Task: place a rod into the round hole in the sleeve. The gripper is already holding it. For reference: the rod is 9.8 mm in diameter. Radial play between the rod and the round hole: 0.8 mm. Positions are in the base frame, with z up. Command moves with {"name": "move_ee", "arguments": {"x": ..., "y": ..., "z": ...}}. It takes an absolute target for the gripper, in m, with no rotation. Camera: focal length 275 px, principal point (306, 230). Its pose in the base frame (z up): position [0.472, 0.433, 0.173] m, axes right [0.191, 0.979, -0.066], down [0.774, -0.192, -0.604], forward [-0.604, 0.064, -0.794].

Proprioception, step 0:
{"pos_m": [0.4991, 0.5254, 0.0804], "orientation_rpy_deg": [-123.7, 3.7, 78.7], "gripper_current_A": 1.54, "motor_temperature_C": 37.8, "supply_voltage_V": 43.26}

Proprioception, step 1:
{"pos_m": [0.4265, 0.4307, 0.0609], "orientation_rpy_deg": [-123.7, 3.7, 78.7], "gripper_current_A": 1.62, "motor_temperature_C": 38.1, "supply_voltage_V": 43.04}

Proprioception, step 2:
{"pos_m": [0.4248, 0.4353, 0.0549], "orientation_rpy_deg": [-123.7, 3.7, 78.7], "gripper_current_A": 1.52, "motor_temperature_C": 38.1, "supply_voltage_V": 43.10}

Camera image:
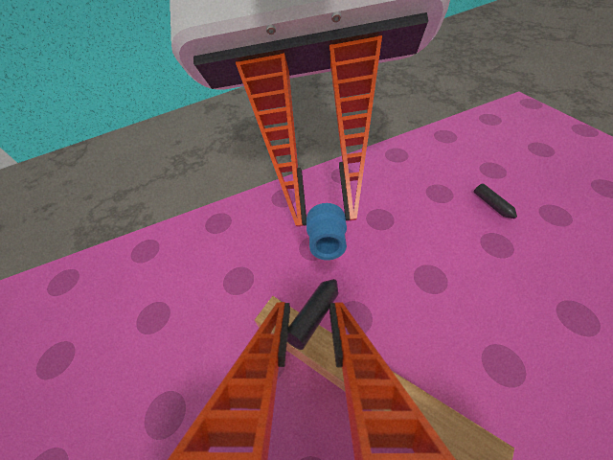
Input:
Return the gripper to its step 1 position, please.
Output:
{"name": "move_ee", "arguments": {"x": 0.4265, "y": 0.4307, "z": 0.0609}}
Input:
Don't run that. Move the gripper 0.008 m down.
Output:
{"name": "move_ee", "arguments": {"x": 0.4248, "y": 0.4353, "z": 0.0469}}
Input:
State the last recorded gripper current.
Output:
1.52 A
